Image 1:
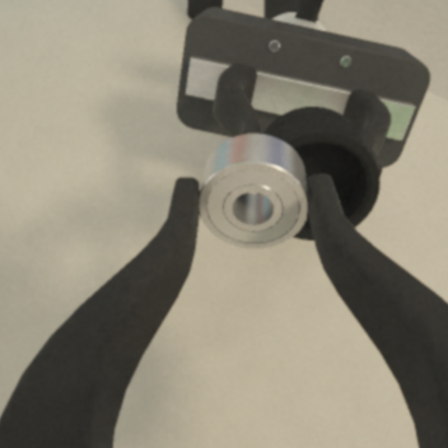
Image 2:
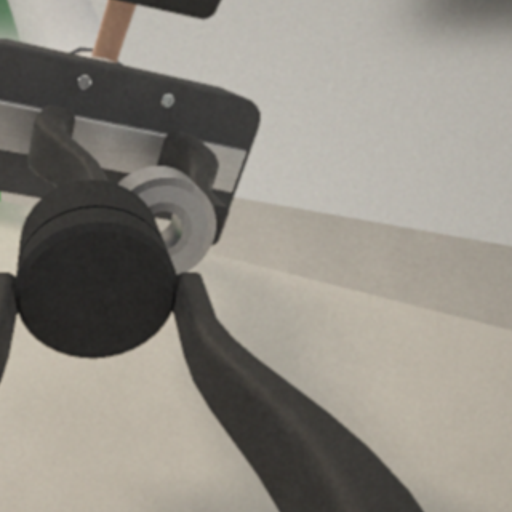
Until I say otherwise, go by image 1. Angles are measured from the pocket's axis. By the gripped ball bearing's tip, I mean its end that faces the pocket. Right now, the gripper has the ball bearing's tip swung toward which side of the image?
Right
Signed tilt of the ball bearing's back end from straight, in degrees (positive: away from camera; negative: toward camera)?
+7°
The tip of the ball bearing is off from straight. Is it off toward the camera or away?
toward
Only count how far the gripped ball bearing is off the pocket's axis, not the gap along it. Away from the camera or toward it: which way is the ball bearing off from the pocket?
toward
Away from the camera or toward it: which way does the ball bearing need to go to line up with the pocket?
away
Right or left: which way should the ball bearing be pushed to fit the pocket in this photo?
It should be pushed to the right.
